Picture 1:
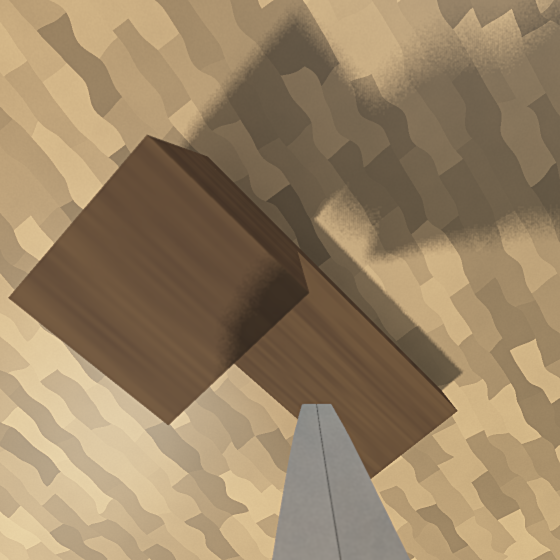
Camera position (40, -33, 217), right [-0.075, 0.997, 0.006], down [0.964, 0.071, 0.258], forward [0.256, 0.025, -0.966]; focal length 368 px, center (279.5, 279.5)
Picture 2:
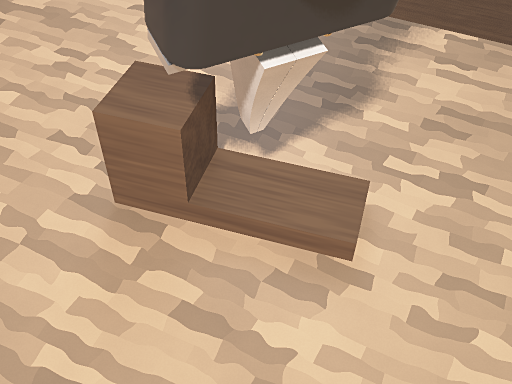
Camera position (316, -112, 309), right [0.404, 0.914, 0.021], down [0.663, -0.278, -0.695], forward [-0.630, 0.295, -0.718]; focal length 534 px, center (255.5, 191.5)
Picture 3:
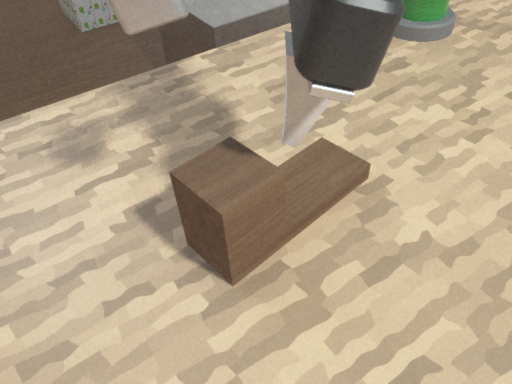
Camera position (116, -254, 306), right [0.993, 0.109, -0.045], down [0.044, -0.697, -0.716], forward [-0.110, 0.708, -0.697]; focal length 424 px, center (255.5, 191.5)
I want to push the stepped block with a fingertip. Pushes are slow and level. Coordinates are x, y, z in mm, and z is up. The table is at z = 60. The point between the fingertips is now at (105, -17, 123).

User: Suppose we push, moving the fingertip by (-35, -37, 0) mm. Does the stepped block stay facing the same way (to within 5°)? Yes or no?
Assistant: Yes

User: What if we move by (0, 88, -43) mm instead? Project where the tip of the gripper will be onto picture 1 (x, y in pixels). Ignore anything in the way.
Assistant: (516, 364)

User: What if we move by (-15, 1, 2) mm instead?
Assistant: (323, 372)

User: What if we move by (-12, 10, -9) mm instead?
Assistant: (347, 365)
